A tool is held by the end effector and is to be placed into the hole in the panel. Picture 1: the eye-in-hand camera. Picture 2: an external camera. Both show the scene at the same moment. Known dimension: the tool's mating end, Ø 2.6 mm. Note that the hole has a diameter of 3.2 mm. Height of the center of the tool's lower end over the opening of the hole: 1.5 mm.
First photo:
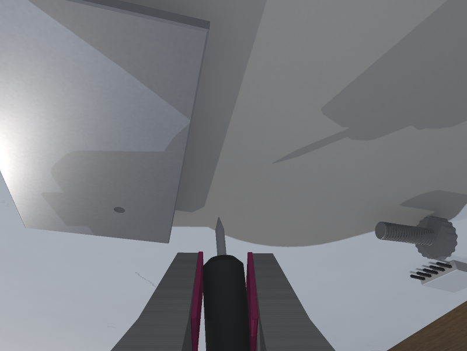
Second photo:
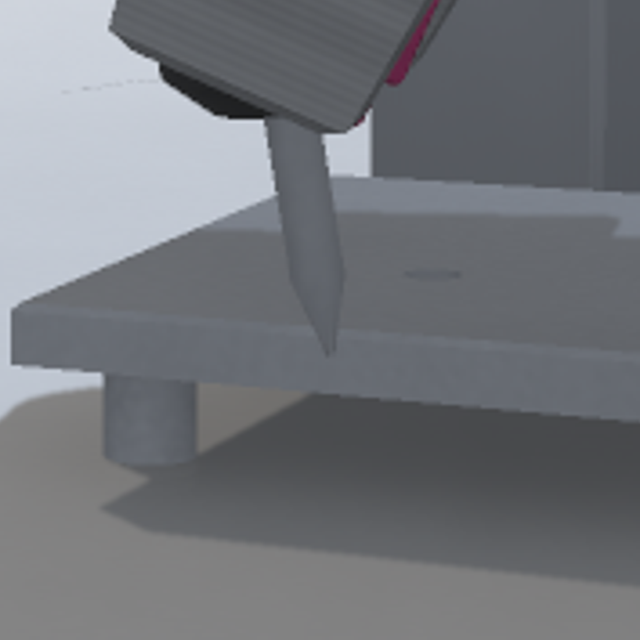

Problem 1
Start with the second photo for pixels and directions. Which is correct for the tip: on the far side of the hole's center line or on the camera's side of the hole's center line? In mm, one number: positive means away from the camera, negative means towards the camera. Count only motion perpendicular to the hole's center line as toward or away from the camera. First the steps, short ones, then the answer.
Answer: The second photo: tip at [330, 355], hole at [432, 274]
The first photo: tip at [218, 217], hole at [119, 210]
Let g be the gap along the axis, d the offset away from the second photo's camera, and s the offset to the right in the second photo
s ≈ -5.0 mm
In the second photo it looks -3.9 mm out along the axis: 0.98 g + 0.19 d = -3.9
In the first photo it looks 27.6 mm across the axis (right is positive): -0.88 d - 0.48 s = 27.6
Solving: g = 1.6 mm, d = -28.6 mm
Final answer: -28.6
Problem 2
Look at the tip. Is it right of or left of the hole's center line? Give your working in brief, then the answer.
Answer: Tip at [330, 355], hole at [432, 274]
Gap along the axis ≈ 1.5 mm
Pushed straight in, it lands at [330, 387]
Its miss has a component of 101.6 px left
Scale that way ≈ 20.28 px/mm
Offset = 101.6 / 20.28 = 5.0 mm
Final answer: Left
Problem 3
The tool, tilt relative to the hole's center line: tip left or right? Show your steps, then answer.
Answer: Tip at [330, 355]
10 mm back along its center line: [297, 151]
If it were straight, that would be at [330, 146]
The difference has a component of 32.8 px left
At about 21.82 px/mm, that's 32.8 / 21.82 = 1.5 mm
Its back end leans asin(1.5 / 10) = 9° that way, so its tip points right
Final answer: Right
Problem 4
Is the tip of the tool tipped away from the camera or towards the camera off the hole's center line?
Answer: Away
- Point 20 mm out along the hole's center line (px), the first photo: [102, 275]
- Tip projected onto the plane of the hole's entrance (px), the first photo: [218, 213]
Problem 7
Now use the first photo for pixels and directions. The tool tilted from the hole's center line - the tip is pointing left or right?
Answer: Left
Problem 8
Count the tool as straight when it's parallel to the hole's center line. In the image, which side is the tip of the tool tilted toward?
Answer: Left
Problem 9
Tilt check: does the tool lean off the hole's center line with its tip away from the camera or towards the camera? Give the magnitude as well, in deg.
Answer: 7° towards
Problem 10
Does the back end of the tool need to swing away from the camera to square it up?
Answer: No
